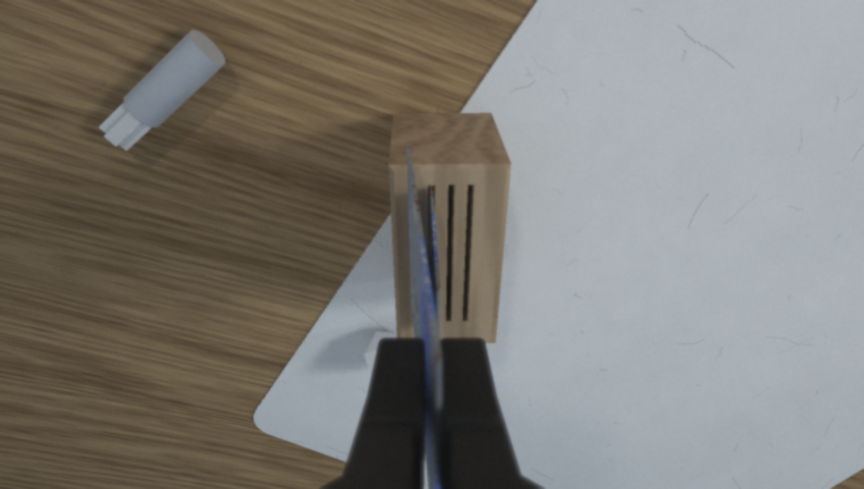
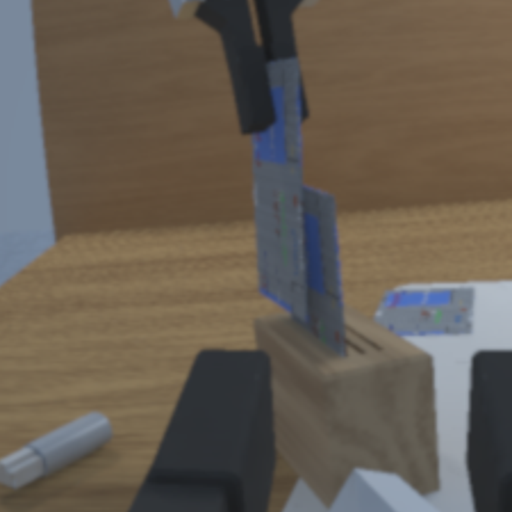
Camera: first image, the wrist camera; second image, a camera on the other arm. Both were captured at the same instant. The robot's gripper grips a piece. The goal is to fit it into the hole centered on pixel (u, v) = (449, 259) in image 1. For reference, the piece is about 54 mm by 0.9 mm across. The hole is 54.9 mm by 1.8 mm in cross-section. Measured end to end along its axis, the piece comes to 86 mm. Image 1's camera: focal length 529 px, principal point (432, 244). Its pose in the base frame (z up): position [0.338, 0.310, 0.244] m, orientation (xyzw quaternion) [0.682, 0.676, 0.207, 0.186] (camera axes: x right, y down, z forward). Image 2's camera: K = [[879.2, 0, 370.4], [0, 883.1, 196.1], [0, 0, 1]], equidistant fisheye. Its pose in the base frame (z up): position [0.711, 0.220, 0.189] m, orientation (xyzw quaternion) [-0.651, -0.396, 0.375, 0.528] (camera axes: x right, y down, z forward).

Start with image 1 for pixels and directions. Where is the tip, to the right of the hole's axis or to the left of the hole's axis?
Left
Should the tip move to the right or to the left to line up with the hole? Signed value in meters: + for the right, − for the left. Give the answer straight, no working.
0.012
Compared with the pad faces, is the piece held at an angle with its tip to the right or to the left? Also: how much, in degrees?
Left, 5 deg
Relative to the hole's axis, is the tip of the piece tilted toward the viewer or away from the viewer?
Away
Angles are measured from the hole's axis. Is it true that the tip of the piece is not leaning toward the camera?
Yes
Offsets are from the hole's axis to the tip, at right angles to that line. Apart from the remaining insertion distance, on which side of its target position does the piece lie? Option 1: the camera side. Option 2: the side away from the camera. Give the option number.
1
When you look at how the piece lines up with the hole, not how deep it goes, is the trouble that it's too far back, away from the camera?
No
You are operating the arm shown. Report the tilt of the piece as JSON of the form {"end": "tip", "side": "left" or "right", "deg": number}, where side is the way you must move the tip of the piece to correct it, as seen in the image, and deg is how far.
{"end": "tip", "side": "right", "deg": 3}
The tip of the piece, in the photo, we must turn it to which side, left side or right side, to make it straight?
right
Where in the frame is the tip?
(410, 230)
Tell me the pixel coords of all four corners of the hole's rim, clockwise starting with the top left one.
(448, 187), (453, 187), (450, 320), (445, 320)
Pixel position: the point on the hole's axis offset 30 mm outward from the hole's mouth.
(455, 316)
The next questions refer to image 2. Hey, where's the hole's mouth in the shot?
(332, 331)
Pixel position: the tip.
(281, 306)
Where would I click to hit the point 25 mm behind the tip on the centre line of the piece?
(278, 237)
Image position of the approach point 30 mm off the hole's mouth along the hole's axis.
(325, 246)
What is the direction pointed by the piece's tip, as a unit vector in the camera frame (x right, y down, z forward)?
[0.03, 0.99, 0.11]
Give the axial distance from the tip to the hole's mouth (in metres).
0.007 m
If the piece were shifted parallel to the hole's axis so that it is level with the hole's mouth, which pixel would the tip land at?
(283, 326)
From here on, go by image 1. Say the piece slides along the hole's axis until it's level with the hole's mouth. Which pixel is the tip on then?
(410, 218)
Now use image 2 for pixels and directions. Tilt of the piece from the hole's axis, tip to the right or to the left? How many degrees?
Left, 3 deg
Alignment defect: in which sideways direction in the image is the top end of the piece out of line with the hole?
Right
